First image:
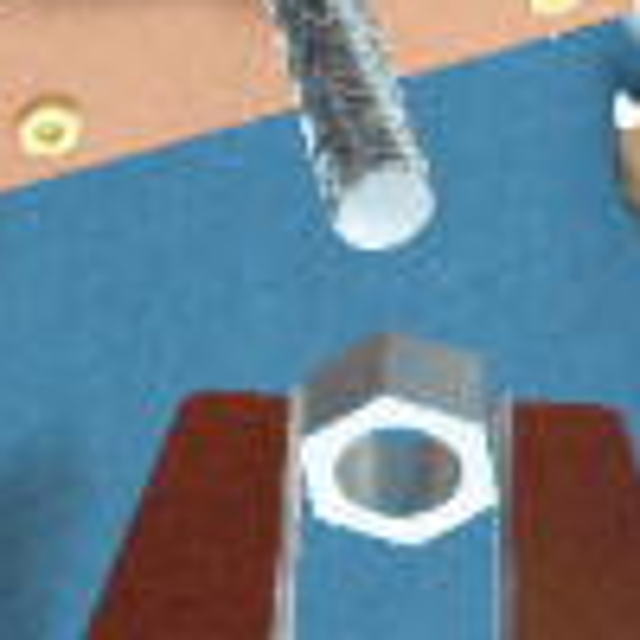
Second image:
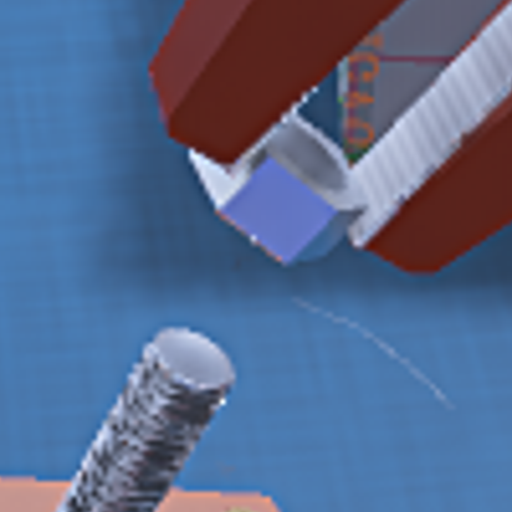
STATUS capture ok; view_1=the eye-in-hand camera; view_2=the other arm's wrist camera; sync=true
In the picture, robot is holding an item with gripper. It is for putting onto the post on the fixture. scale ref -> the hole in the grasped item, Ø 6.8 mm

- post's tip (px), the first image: (384, 211)
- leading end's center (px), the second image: (253, 208)
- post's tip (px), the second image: (194, 357)
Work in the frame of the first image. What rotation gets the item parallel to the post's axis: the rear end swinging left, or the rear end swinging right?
right
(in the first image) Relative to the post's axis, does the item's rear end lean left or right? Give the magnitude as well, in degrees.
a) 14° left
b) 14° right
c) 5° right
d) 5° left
a
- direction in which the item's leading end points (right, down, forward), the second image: [-0.62, 0.70, 0.35]
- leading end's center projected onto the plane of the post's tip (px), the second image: (193, 315)
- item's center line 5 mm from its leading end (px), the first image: (398, 471)
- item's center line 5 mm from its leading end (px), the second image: (304, 153)
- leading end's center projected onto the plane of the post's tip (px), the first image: (364, 274)
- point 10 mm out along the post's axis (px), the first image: (426, 345)
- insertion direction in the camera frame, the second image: [-0.40, 0.80, 0.45]
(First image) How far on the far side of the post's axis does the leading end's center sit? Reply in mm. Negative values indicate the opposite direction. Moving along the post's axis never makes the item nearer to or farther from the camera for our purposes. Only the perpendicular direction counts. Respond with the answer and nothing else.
4.2
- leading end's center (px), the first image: (401, 396)
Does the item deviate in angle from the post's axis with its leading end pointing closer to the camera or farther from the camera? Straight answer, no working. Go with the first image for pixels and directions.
farther
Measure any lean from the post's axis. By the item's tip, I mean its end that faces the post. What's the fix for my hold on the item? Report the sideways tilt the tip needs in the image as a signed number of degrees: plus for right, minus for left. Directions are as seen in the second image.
13°
